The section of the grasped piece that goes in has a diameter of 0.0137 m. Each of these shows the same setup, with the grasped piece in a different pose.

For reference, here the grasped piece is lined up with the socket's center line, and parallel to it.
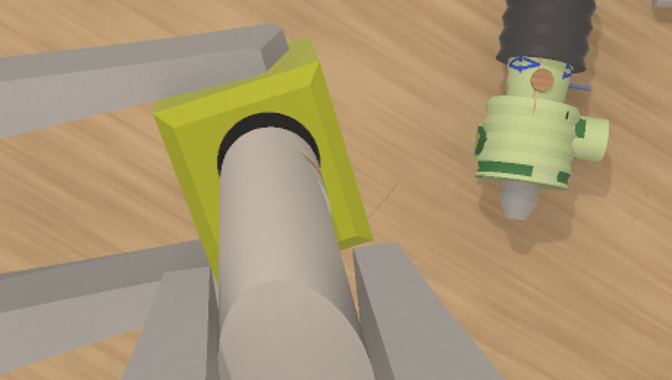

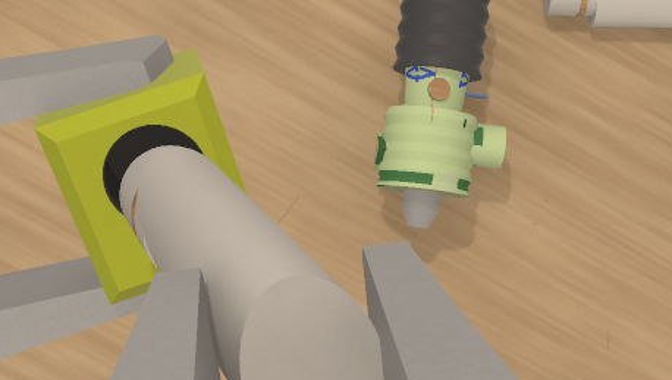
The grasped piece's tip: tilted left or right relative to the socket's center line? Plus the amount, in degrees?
left, 9°

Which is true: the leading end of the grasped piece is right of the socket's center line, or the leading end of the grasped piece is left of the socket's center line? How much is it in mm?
right, 1.5 mm

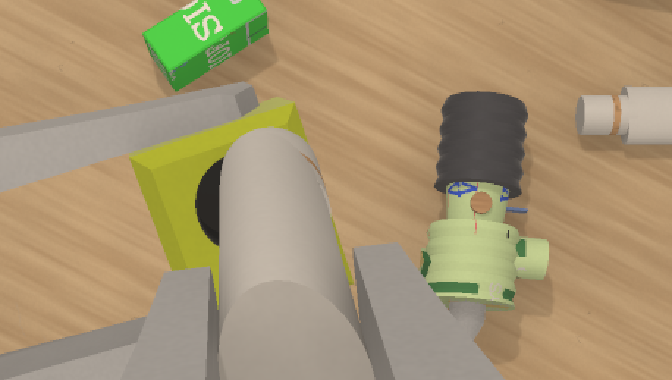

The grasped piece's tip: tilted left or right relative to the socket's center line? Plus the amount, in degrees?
right, 4°

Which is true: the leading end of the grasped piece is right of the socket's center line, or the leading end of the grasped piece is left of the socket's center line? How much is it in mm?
right, 3.0 mm

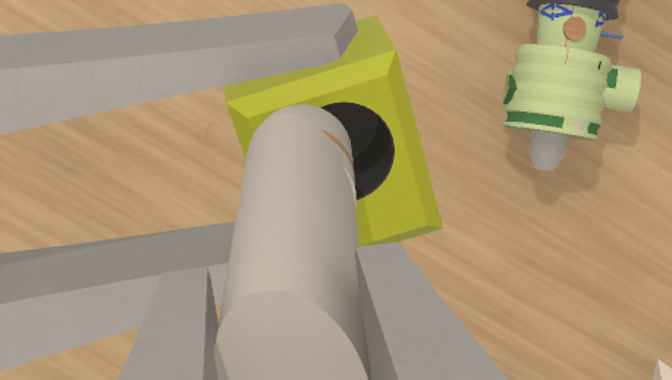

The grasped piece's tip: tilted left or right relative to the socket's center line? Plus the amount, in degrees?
right, 4°

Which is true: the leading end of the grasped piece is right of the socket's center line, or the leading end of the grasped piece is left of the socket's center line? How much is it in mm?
left, 5.4 mm

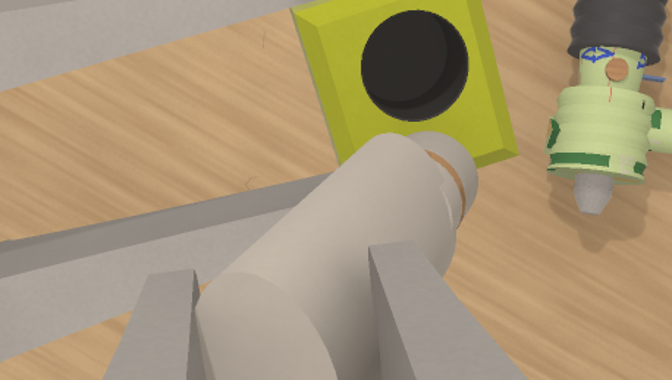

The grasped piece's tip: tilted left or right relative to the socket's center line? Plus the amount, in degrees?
right, 22°

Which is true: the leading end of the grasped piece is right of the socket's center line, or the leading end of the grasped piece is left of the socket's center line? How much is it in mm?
right, 1.9 mm

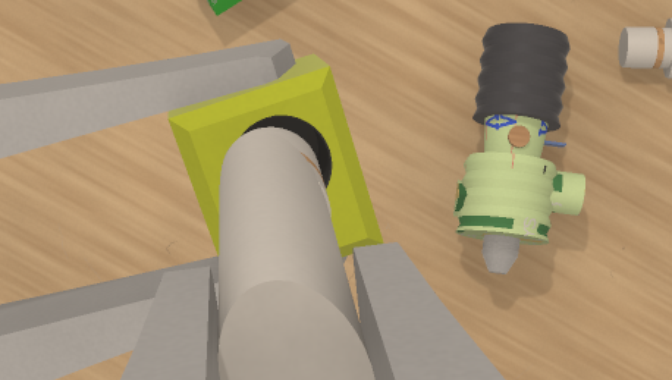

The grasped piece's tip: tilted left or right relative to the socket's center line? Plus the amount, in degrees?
right, 2°

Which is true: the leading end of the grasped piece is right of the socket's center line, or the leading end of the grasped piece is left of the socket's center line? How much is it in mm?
left, 2.3 mm

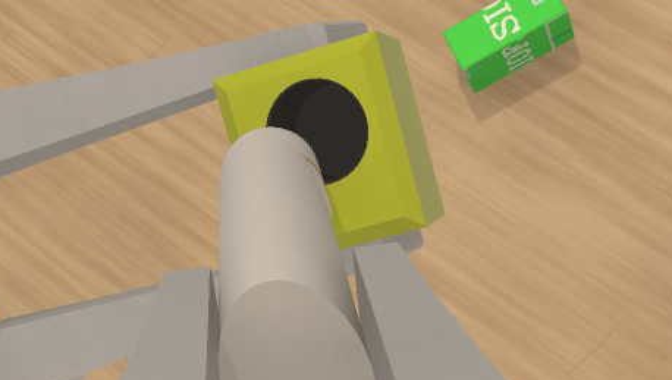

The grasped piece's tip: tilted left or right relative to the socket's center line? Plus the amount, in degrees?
left, 17°

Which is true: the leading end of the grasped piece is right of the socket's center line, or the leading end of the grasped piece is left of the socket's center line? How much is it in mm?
left, 5.8 mm

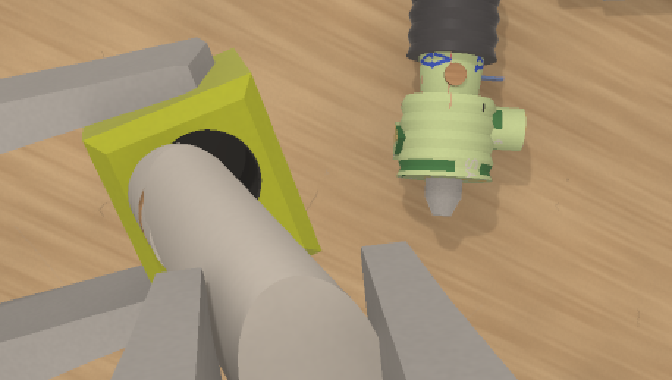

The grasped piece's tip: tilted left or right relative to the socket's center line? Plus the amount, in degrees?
left, 7°

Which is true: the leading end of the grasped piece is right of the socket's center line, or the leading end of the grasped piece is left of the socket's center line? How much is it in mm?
left, 4.4 mm
